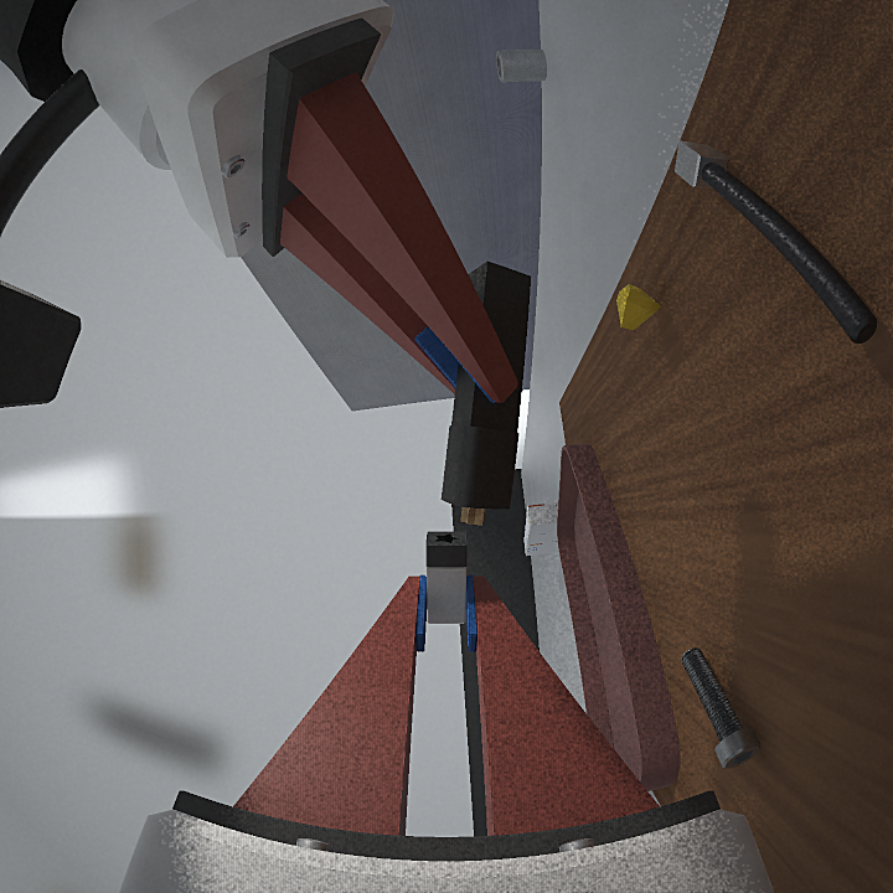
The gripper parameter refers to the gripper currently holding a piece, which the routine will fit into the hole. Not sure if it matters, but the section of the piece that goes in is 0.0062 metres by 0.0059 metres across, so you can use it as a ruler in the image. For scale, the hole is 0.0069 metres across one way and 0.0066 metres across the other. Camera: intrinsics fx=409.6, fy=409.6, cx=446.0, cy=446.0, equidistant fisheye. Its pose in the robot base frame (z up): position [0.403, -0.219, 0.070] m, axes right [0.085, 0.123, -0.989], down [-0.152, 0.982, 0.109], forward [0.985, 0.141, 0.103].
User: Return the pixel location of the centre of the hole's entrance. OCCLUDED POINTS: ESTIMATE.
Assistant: [446, 538]
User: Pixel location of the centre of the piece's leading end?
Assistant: [472, 523]
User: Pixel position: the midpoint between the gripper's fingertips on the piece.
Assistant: [489, 394]
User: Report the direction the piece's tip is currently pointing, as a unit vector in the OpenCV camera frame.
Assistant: [-0.11, 0.99, 0.00]
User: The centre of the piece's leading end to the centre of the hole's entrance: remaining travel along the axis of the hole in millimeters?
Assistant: 5 mm
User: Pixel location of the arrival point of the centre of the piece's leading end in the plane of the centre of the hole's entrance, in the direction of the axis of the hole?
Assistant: [472, 539]
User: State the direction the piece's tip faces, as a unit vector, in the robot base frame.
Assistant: [-0.16, 0.96, 0.22]
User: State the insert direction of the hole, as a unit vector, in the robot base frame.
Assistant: [0.00, 0.99, 0.12]
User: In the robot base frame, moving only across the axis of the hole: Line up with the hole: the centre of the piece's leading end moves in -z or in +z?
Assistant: +z
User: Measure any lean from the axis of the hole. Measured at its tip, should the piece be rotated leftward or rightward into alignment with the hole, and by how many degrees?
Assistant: Rightward, 6°
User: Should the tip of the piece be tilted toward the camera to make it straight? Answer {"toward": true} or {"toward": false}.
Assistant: {"toward": false}
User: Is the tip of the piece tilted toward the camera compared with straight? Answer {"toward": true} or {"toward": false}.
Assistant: {"toward": true}
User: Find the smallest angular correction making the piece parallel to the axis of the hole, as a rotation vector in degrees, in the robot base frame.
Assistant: [-6, 1, -9]
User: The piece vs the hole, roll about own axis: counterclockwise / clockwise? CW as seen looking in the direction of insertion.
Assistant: counterclockwise
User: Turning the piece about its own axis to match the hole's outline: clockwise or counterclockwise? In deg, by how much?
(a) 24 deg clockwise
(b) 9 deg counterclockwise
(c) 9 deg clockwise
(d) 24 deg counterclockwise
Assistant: a
